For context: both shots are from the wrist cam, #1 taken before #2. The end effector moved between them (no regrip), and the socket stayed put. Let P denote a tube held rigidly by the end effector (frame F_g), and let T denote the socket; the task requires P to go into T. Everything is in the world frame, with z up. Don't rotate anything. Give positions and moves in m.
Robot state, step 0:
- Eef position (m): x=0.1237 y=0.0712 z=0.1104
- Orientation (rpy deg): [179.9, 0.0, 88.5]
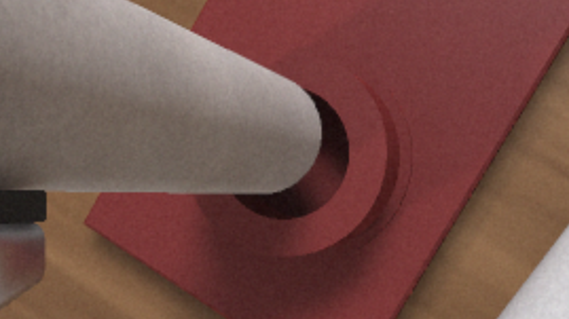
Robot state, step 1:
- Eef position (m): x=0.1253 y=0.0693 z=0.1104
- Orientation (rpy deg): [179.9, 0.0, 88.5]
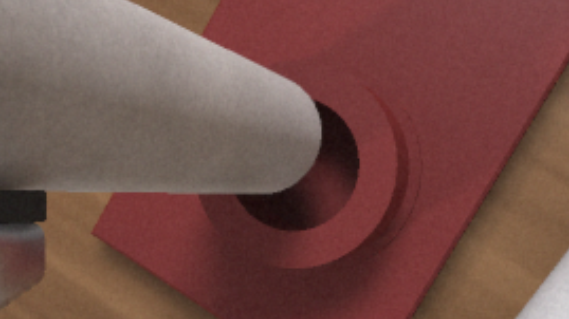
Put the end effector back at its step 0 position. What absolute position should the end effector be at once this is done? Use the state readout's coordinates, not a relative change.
x=0.1237 y=0.0712 z=0.1104
